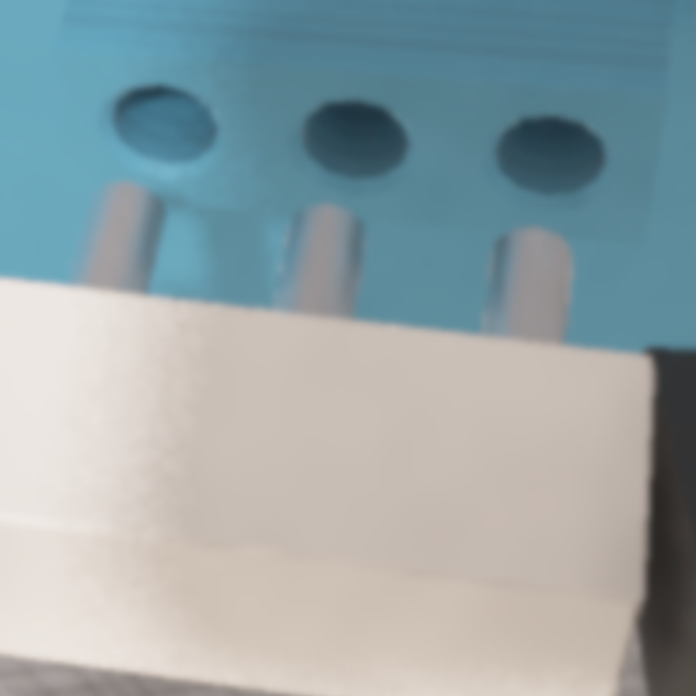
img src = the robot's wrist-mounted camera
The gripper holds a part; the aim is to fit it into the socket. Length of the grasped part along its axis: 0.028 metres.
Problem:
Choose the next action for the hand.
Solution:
Twist the part 2° anticlockwise, as seen from its rear end. Then push it straight in.
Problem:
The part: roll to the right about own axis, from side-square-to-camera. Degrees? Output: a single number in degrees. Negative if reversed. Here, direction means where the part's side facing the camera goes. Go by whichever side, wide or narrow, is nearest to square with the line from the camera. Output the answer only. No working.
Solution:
-5
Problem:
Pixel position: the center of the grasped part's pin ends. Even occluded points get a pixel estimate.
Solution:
[327, 232]
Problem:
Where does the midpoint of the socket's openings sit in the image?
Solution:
[353, 148]
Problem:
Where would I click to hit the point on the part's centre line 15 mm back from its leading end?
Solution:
[292, 430]
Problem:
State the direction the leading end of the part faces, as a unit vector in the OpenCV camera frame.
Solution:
[0.16, -0.75, 0.64]
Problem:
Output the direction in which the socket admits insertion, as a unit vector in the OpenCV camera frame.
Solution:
[0.16, -0.75, 0.64]
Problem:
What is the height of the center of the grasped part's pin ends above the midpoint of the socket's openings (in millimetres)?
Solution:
7.9
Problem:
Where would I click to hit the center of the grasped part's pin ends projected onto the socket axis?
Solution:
[337, 240]
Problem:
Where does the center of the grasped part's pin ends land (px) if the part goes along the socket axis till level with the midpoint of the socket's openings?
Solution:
[344, 140]
